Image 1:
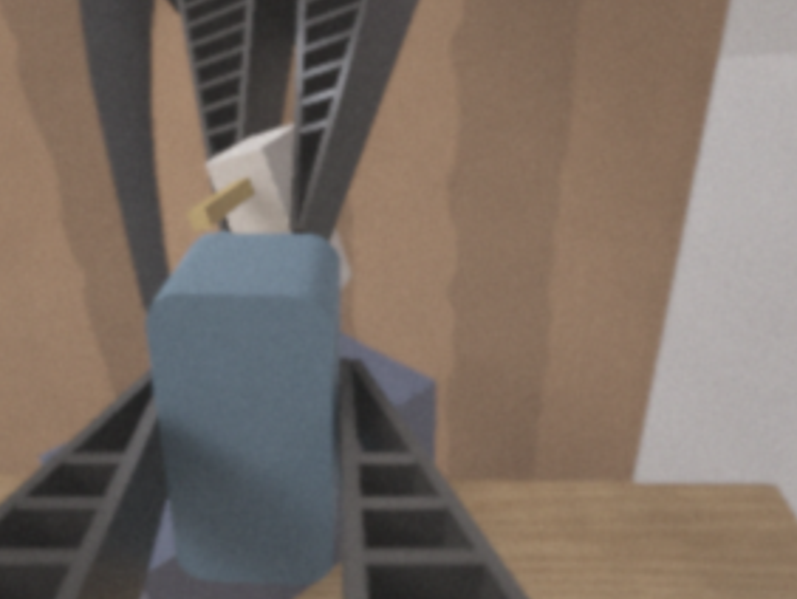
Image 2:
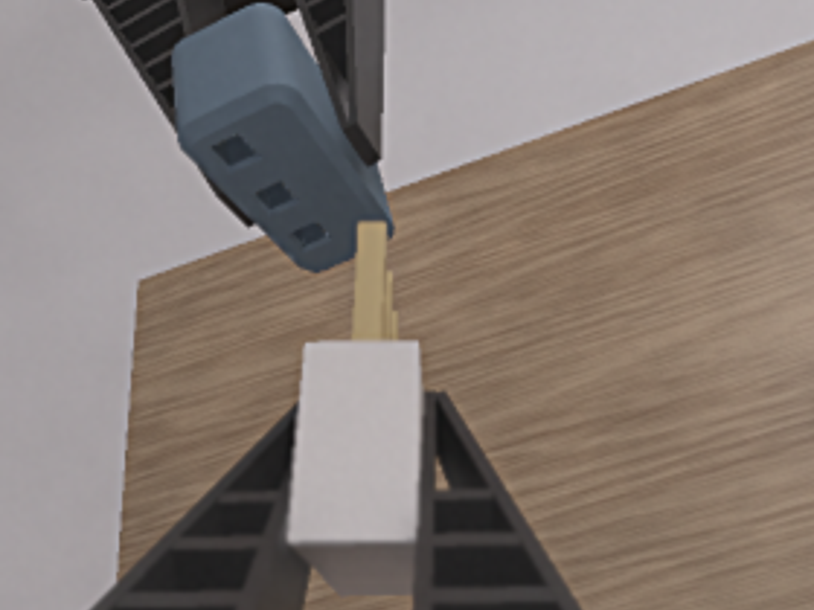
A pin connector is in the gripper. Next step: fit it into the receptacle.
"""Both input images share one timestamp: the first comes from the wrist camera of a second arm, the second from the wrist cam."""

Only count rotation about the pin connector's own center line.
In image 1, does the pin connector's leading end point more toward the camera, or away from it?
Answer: Toward
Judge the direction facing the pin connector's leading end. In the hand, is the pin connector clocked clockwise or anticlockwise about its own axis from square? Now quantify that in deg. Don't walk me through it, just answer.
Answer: 0 degrees
